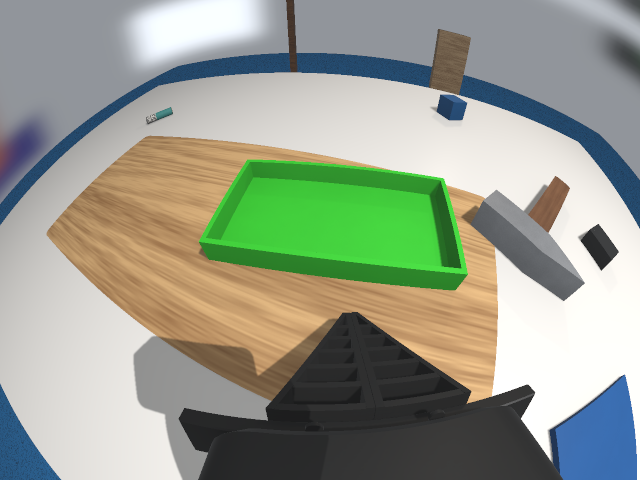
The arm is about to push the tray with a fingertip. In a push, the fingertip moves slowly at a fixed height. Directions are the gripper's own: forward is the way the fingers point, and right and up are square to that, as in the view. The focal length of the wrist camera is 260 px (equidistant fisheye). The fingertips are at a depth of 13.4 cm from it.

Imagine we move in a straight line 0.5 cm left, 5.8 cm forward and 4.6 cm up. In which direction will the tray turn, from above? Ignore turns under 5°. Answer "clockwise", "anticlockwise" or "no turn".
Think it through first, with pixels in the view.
The push goes from (349, 324) to (334, 222).
In the view, it goes mostly up.
The center of mass is at (337, 217). Projected to the push's height, it's at (337, 211).
The push's line passes through the center of mass.
Pushing up, through the center of mass, slides it with almost no turn.
Answer: no turn

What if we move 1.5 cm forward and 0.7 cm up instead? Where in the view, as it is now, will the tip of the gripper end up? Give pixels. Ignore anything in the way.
(347, 300)

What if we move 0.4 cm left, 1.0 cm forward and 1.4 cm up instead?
(340, 293)

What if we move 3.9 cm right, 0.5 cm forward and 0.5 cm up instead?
(416, 308)
